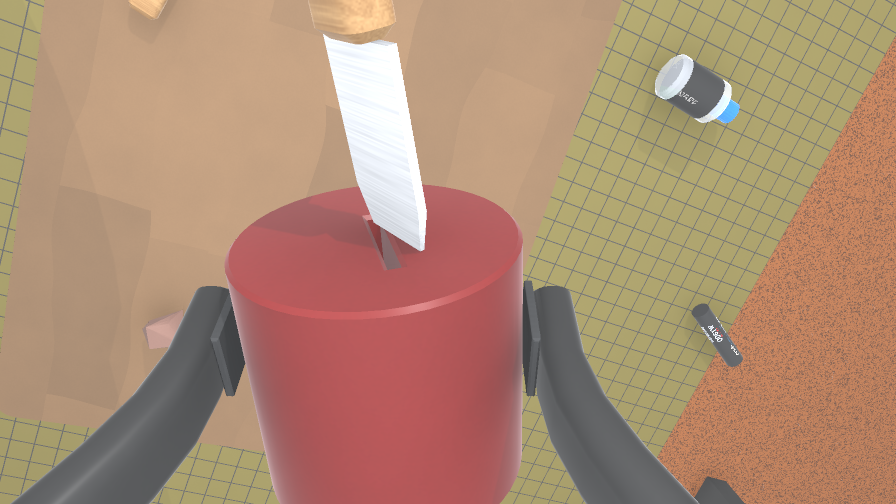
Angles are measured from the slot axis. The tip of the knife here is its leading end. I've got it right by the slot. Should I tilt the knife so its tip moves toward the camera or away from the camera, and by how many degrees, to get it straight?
Tip toward the camera, 2°
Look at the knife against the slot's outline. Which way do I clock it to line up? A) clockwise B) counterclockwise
A
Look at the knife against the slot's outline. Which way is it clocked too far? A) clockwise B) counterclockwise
B
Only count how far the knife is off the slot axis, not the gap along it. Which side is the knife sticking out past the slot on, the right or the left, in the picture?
right
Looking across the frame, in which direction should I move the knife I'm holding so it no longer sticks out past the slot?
To the left.
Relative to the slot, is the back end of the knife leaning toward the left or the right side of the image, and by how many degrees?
Toward the left side, 6 degrees
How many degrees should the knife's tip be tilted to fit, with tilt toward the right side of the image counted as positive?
-6°
